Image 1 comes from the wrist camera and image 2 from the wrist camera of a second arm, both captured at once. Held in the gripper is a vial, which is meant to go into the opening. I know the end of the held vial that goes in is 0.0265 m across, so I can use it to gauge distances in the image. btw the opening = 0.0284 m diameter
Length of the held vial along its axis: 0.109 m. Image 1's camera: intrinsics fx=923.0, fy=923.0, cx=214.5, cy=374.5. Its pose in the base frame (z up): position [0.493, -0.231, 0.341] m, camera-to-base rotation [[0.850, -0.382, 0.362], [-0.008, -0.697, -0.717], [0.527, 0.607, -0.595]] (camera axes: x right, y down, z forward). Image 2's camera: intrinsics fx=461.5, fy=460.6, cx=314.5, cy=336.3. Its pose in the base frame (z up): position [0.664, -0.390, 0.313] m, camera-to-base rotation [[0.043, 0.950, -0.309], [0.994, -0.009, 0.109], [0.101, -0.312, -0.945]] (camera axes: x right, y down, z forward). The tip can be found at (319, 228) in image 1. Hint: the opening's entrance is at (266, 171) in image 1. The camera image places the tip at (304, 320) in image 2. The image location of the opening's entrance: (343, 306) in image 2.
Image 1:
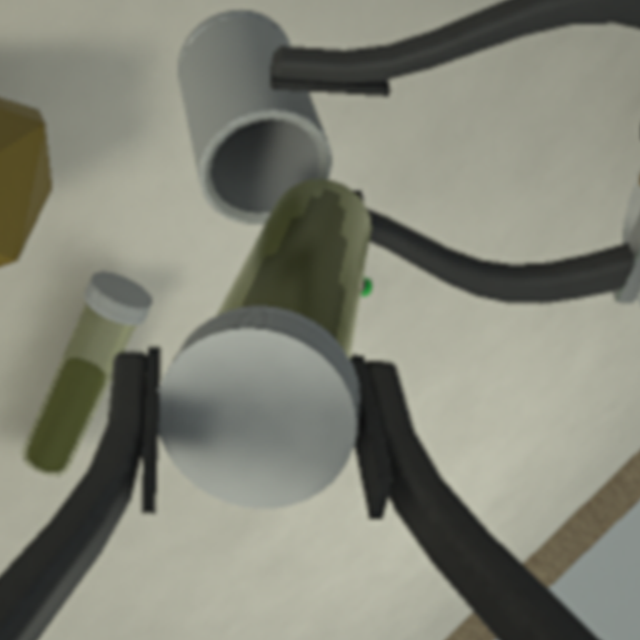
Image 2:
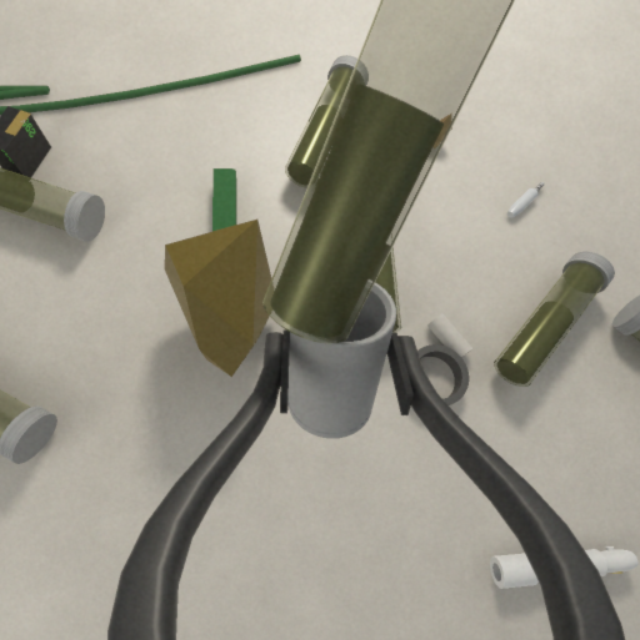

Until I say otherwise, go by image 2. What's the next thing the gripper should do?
Swing the vial's tail end 17.8 deg left and 22.5 deg towards the camera, pivoting on its tip. Move the vial 11.2 mm right and 15.5 mm away from the camera. Then slide it straight in.
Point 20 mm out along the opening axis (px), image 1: (280, 219)
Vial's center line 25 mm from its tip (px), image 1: (309, 257)
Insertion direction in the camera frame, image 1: [-0.13, -0.72, 0.68]
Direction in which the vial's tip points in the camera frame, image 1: [0.19, -0.42, 0.89]
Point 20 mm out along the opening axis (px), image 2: (350, 256)
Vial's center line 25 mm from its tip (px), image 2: (340, 241)
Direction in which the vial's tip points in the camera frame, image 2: [-0.38, 0.83, 0.40]
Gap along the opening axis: 7.5 mm
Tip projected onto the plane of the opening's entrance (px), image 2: (304, 337)
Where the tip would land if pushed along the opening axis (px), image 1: (313, 210)

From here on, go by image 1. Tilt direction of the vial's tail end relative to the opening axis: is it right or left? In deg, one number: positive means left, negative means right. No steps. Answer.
10.9

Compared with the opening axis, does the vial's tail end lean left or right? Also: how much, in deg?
10.9 deg left
